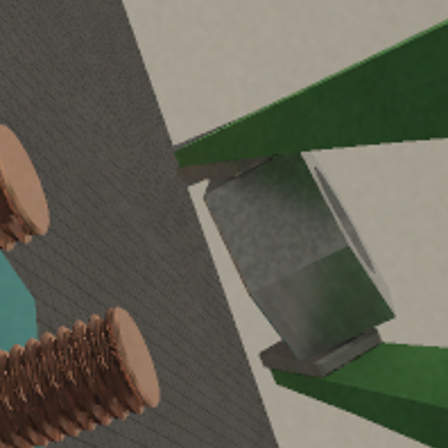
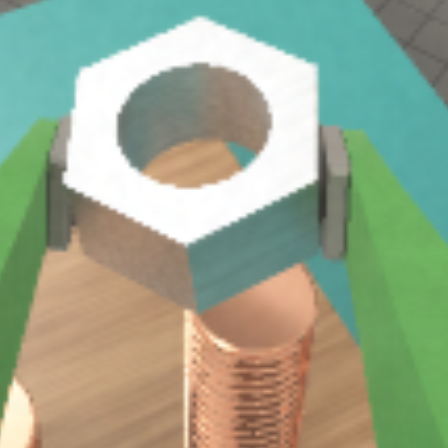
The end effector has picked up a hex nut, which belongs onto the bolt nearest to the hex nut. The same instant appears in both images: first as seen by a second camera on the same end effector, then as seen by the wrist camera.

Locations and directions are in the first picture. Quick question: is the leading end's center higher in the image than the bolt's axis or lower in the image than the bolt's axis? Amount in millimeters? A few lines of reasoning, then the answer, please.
Leading end at (252, 266), bolt at (139, 355)
Gap along the axis ≈ 19.6 mm
Pushed straight on, it lands at (120, 315)
Its miss has a component of 43.6 px toward the top of the picture
Scale that way ≈ 7.02 px/mm
Offset = 43.6 / 7.02 = 6.2 mm
Final answer: higher, 6.2 mm

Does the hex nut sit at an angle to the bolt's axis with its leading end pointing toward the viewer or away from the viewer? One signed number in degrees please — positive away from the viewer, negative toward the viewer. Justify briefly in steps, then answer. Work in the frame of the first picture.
If it were straight, the hex nut would be seen about 84° from end-on
It's seen about 81° from end-on
Its rear end leans 84 - 81 = 3° toward the viewer, so its leading end points away from the viewer
Final answer: +3

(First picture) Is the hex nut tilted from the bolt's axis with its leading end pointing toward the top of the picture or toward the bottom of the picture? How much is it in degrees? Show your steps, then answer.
Leading end at (252, 266)
10 mm back along its center line: (319, 232)
If it were straight, that would be at (323, 239)
The difference has a component of 7.9 px toward the top of the picture
At about 7.46 px/mm, that's 7.9 / 7.46 = 1.1 mm
Its rear end leans asin(1.1 / 10) = 6° that way, so its leading end points toward the bottom of the picture
Final answer: down, 6 deg
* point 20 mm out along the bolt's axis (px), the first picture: (273, 306)
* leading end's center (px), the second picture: (204, 198)
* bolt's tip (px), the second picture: (253, 296)
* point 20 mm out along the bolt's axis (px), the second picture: (262, 199)
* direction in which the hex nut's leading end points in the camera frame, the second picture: [0.07, 0.67, 0.74]
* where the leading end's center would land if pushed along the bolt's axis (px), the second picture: (200, 294)
